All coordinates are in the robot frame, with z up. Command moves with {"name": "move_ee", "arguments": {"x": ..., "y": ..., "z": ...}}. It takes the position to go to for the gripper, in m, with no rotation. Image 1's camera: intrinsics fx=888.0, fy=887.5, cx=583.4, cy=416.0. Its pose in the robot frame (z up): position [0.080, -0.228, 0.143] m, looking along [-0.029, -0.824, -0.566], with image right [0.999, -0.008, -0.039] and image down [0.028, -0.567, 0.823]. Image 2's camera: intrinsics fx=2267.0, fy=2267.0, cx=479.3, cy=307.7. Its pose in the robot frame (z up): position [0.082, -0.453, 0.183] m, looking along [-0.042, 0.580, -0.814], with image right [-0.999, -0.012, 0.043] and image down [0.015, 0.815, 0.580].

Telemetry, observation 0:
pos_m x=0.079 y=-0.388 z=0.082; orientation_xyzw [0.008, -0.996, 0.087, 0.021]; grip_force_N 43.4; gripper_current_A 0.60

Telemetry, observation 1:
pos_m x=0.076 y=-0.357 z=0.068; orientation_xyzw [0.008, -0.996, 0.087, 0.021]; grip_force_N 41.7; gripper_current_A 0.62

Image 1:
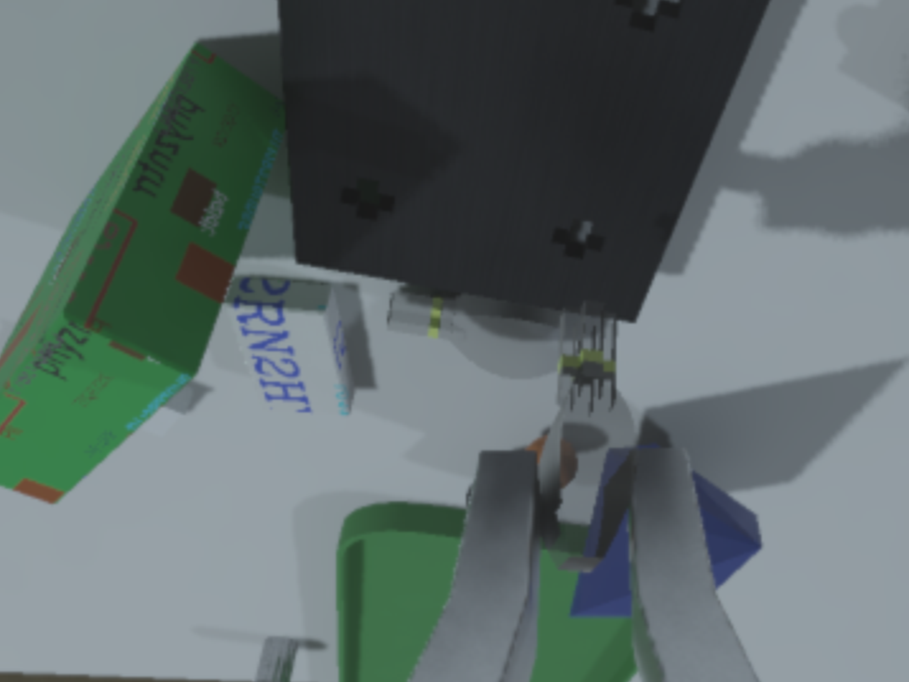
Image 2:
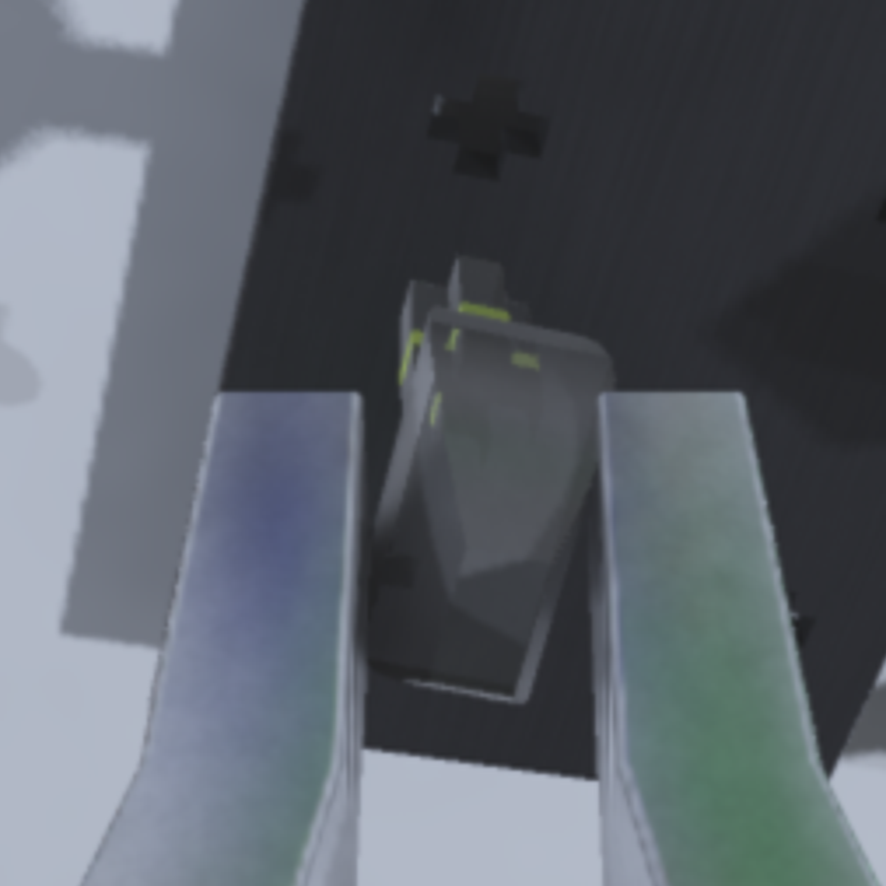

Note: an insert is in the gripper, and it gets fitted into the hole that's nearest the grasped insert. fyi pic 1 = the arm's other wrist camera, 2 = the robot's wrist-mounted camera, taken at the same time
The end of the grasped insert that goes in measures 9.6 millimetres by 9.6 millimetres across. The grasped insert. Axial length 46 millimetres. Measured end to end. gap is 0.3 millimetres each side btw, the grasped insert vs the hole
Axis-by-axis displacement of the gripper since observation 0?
x=-0.003 y=0.031 z=-0.014

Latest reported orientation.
[0.008, -0.996, 0.087, 0.021]

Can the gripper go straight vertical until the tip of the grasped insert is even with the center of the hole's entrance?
{"name": "move_ee", "arguments": {"x": 0.076, "y": -0.357, "z": 0.046}}
